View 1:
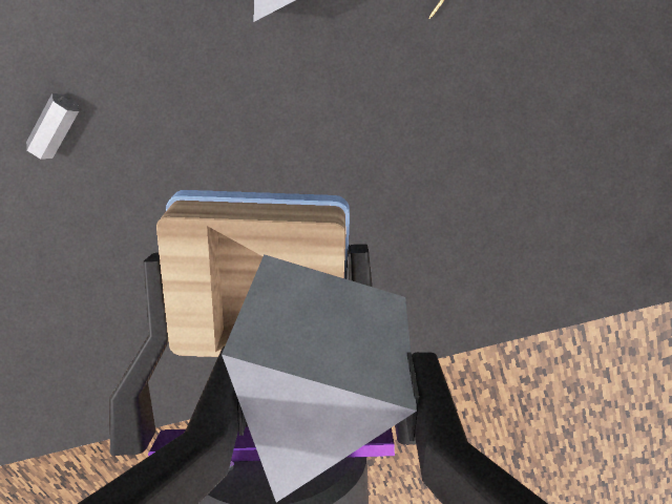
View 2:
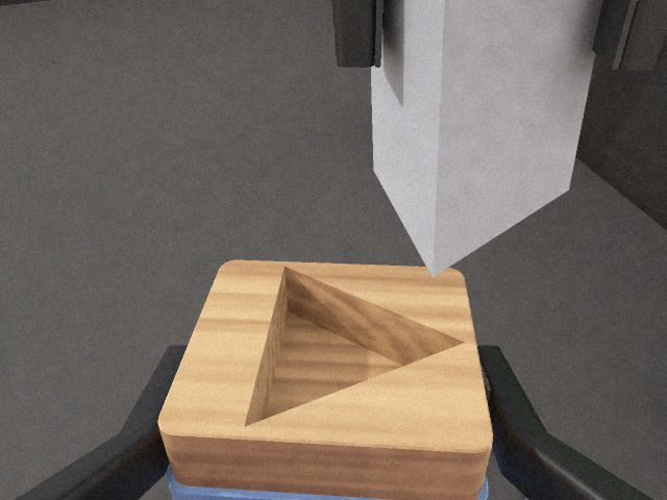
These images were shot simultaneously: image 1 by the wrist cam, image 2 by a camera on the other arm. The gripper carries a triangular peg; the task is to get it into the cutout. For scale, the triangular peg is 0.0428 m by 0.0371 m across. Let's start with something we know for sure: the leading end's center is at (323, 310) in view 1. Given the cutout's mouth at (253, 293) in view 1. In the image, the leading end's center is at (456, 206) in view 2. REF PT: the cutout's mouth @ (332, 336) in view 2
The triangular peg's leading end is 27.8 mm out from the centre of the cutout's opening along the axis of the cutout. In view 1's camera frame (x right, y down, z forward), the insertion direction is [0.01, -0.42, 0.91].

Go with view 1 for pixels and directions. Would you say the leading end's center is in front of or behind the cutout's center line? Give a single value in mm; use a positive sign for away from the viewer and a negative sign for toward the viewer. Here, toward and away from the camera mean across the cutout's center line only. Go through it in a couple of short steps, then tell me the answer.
View 1: leading end at (323, 310), cutout at (253, 293)
View 2: leading end at (456, 206), cutout at (332, 336)
Let g be the gap along the axis, d the offset away from view 1's camera, and s the offset to the right in view 1
s ≈ 23.2 mm
In view 1 it looks -0.7 mm out along the axis: 0.51 g + 0.86 d - 0.1 s = -0.7
In view 2 it looks 25.8 mm out along the axis: 0.72 g - 0.67 d - 0.17 s = 25.8
Solving: g = 27.8 mm, d = -14.6 mm
Final answer: -14.6
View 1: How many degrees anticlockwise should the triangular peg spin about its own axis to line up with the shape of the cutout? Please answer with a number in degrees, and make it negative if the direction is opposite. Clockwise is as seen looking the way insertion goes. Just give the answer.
-15
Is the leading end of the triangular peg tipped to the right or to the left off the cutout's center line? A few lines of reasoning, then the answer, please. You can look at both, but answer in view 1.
Leading end at (323, 310)
30 mm back along its center line: (313, 372)
If it were straight, that would be at (319, 373)
The difference has a component of 6.3 px to the left
At about 3.99 px/mm, that's 6.3 / 3.99 = 1.6 mm
Its tail end leans asin(1.6 / 30) = 3° that way, so its leading end points to the right
Final answer: Right
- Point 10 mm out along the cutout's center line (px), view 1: (248, 308)
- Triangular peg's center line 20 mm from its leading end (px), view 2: (463, 113)
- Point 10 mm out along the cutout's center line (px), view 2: (331, 301)
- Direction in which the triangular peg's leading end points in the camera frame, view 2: [0.07, 0.82, 0.57]
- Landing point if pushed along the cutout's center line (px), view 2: (443, 309)
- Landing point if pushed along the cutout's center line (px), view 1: (325, 268)
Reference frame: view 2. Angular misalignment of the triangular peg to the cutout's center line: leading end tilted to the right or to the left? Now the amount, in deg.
Right, 3°
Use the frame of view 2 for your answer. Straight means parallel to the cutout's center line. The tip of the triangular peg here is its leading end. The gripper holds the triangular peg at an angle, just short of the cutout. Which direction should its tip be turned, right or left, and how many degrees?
Left, 3 degrees
